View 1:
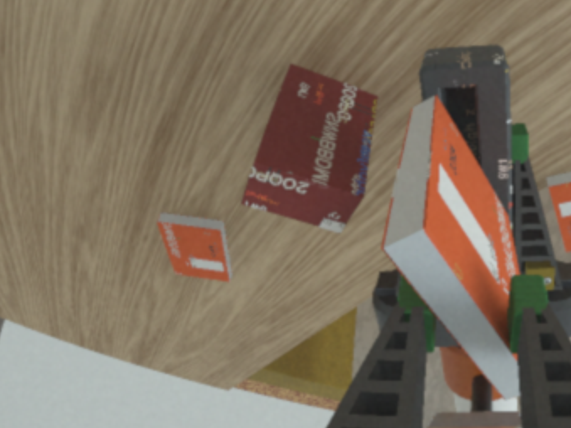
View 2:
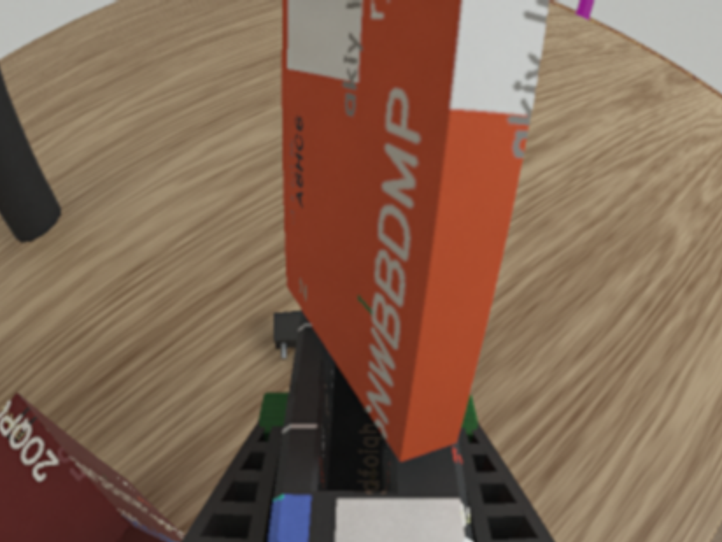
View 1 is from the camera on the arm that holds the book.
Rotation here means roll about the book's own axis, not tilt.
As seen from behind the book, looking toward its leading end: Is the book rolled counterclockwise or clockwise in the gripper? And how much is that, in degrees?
Counterclockwise, 29°

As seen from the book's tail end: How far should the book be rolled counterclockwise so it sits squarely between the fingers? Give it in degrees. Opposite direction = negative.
-29
